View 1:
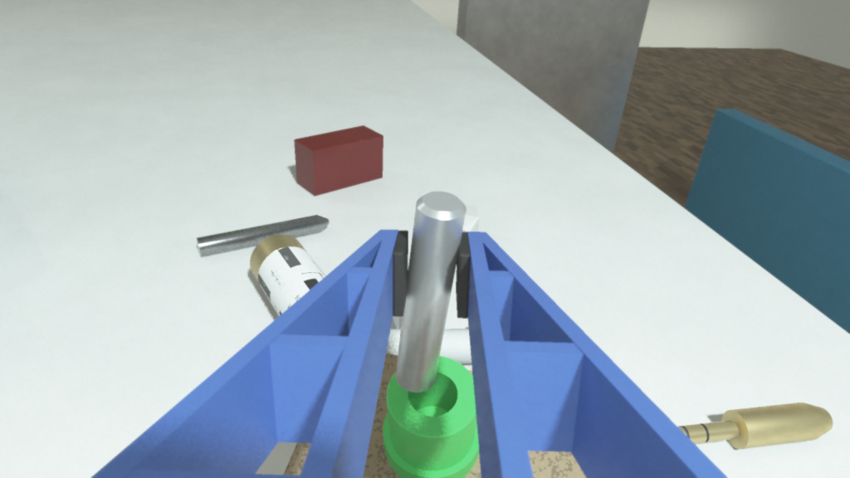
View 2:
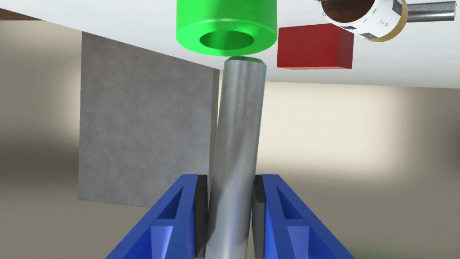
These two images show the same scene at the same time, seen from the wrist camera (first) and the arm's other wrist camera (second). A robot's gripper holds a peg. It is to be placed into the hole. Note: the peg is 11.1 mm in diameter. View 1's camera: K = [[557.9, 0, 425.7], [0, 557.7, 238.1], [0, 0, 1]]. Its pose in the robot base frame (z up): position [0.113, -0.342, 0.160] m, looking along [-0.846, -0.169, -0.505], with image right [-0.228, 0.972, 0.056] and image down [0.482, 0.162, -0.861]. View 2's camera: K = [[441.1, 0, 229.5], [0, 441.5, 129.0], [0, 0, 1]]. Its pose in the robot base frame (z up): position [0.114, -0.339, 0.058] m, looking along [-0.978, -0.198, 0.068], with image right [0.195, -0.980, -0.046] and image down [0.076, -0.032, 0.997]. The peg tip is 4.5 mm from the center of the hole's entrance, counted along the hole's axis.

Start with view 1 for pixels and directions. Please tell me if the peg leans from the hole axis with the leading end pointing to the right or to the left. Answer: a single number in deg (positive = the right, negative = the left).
-6

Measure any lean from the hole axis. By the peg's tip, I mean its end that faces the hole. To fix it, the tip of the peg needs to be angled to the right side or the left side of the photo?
It needs to be angled to the right side.

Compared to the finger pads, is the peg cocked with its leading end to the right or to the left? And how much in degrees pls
left, 6°
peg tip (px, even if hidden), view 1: (415, 379)
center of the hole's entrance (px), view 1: (432, 393)
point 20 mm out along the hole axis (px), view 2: (226, 117)
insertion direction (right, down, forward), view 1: [0.00, 0.73, 0.69]
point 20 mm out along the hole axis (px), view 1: (433, 351)
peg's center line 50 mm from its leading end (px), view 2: (225, 251)

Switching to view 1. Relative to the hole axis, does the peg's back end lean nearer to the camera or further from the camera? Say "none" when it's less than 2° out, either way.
further

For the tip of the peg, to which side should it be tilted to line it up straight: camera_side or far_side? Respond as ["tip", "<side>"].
["tip", "far_side"]
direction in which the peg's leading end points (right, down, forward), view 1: [-0.11, 0.82, 0.57]
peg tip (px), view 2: (246, 59)
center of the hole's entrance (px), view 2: (226, 40)

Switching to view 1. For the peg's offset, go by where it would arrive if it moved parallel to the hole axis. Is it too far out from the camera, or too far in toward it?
Too far out from the camera, 2 mm.
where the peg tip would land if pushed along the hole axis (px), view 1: (415, 388)
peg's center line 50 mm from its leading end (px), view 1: (437, 231)
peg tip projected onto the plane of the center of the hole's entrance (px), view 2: (246, 42)

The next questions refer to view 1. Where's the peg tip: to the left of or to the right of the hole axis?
left

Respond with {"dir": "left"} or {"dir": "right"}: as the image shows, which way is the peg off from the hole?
{"dir": "left"}

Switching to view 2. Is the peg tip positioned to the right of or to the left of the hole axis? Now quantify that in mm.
right, 5 mm
